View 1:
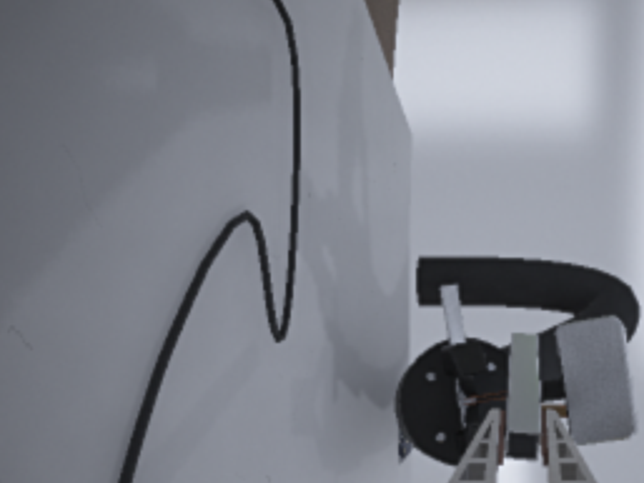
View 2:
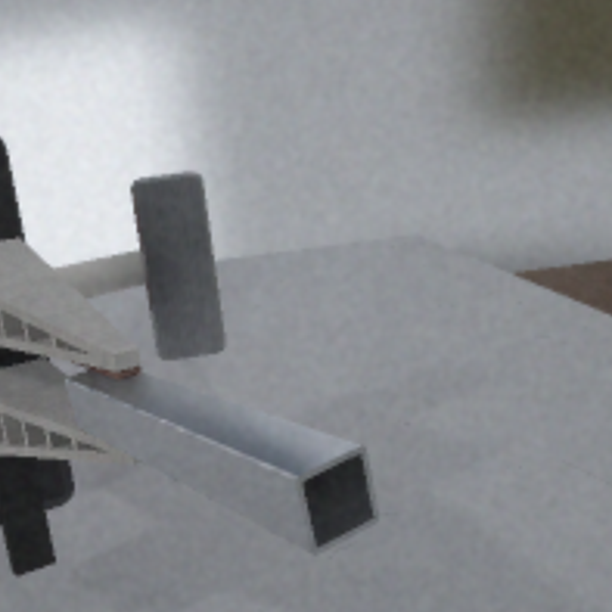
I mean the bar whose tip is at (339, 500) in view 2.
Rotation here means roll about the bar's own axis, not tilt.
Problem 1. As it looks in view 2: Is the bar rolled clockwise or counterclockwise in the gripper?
counterclockwise

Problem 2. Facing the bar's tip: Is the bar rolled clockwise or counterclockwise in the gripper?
counterclockwise

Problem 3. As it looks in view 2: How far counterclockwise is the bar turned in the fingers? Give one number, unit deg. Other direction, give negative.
6

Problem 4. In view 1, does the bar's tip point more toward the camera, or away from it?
away
